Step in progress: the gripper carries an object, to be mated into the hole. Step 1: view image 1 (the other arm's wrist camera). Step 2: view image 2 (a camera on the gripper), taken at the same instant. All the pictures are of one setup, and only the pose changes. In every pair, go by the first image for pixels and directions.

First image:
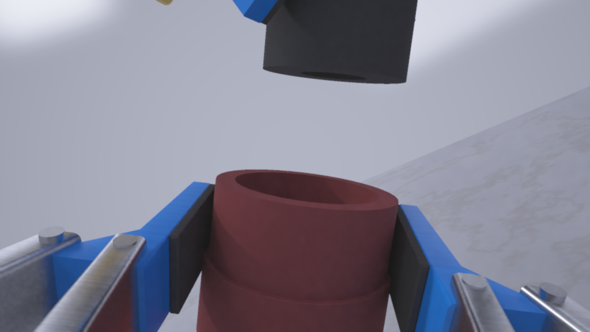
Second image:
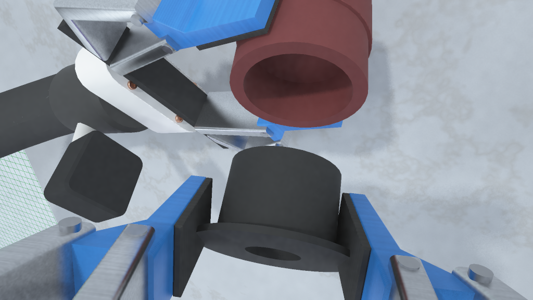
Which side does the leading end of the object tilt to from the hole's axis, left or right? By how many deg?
Right, 1 degree
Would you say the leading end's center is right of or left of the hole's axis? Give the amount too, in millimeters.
Right, 3 mm
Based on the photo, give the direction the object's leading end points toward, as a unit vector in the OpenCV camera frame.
[-0.10, 0.98, 0.16]

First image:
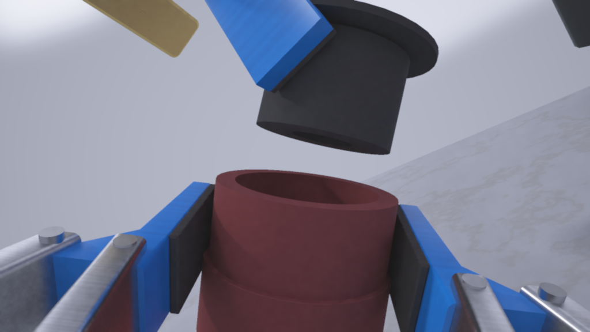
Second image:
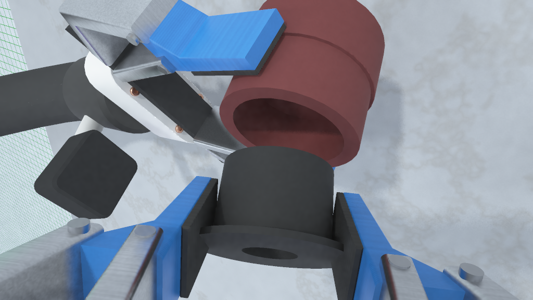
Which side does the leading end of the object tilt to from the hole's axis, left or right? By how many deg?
Left, 5 degrees
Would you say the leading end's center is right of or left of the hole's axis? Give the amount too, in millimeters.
Right, 3 mm
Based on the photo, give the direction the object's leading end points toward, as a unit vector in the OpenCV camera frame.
[-0.22, 0.97, -0.03]

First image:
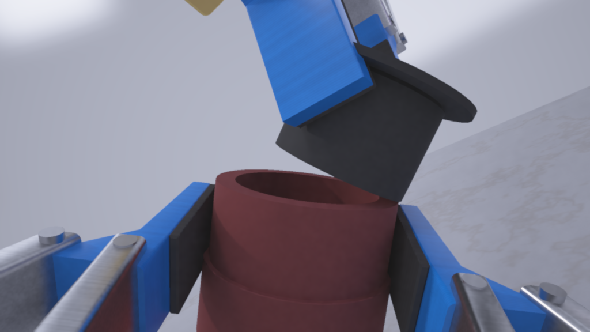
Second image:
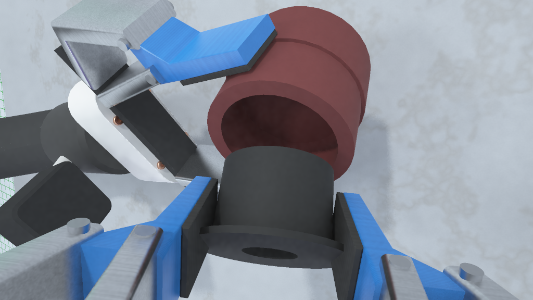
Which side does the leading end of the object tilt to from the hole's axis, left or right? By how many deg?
Left, 17 degrees
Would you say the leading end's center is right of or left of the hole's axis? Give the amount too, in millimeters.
Right, 8 mm
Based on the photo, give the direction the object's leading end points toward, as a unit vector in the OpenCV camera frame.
[-0.41, 0.90, 0.12]
